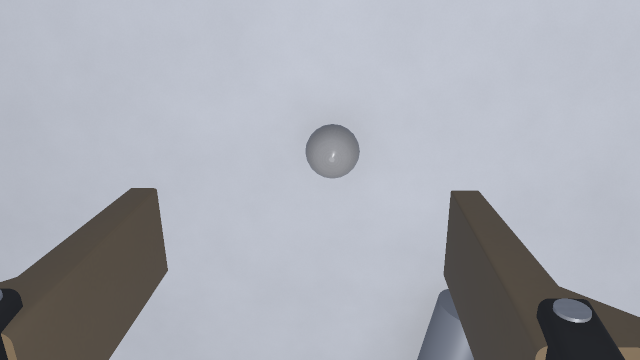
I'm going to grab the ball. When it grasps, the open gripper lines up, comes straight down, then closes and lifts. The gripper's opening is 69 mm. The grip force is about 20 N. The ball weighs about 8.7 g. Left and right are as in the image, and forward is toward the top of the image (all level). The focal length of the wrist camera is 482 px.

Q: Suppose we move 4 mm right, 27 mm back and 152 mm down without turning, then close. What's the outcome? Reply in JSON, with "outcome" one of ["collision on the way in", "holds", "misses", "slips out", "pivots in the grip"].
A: {"outcome": "holds"}

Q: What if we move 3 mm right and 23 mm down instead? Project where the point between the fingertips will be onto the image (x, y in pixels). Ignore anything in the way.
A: (318, 197)

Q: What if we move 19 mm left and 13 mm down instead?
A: (237, 210)

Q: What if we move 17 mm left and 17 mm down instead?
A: (245, 204)

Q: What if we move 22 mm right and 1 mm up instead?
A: (393, 237)

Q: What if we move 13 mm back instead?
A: (303, 279)

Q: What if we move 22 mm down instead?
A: (309, 198)

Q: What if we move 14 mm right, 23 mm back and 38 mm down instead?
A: (356, 245)

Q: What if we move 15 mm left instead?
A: (240, 231)
